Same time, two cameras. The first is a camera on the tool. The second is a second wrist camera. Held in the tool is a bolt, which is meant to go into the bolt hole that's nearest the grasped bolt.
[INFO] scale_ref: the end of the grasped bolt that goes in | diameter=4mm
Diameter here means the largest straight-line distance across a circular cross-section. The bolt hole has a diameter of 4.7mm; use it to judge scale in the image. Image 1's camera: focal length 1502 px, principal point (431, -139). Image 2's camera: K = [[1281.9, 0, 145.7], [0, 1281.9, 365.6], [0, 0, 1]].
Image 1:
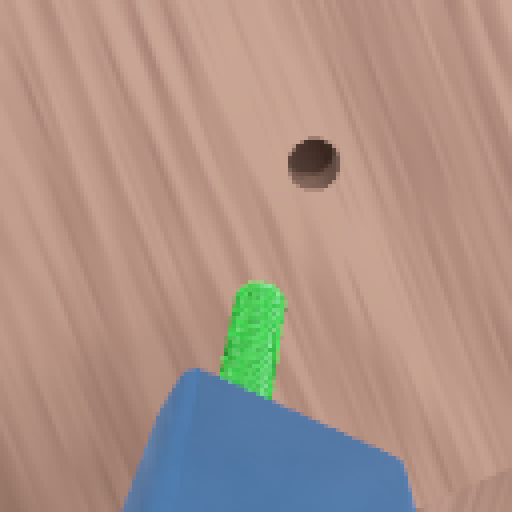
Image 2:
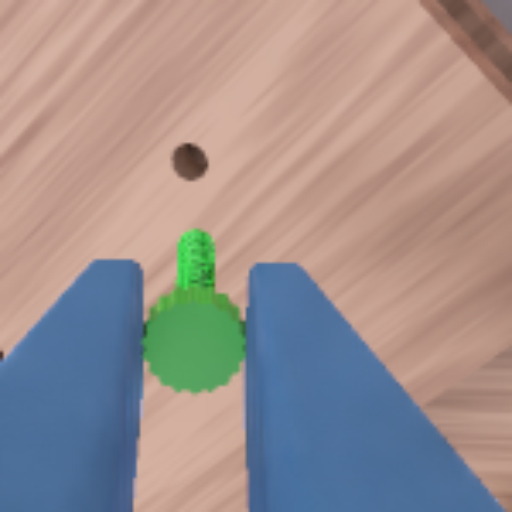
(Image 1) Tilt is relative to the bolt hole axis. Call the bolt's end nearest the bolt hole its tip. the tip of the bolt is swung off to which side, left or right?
right

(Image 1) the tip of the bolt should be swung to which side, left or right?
left

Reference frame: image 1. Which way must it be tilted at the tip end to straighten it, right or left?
left

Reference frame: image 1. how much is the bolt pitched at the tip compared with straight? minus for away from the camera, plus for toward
+15°

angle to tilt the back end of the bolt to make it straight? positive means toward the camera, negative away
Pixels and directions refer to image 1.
+15°

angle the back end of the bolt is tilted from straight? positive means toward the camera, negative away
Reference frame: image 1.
-15°

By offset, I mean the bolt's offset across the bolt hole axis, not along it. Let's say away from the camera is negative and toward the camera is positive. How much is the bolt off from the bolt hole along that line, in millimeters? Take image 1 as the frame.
-4.1 mm

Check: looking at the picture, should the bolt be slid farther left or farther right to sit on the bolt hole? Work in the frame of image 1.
Farther right
